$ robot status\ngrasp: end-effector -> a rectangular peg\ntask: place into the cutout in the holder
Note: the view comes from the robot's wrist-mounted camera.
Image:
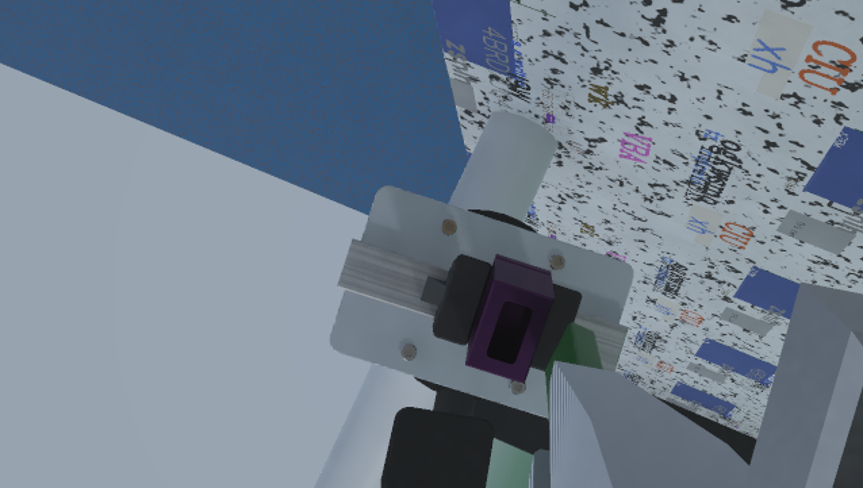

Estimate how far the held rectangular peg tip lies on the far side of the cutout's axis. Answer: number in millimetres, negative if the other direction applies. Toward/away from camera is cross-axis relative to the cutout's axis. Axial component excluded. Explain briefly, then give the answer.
Tip at [569, 351], cutout at [509, 332]
Gap along the axis ≈ 3.1 mm
Pushed straight in, it lands at [568, 346]
Its miss has a component of 17.8 px away from the camera
Scale that way ≈ 5.01 px/mm
Offset = 17.8 / 5.01 = 3.6 mm
=> 3.6
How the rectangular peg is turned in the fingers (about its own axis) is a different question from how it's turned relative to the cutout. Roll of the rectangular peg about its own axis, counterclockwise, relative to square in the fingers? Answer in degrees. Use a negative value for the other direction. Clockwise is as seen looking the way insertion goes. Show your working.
Across its tip, its midline runs from [560, 347] to [578, 356]
Square in the fingers, that would run from [559, 350] to [579, 353]
So it's rolled about 14° clockwise
=> -14
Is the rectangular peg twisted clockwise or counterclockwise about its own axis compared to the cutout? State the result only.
clockwise
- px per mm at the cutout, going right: 5.3
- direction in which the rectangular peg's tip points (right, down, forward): [0.01, -0.26, 0.97]
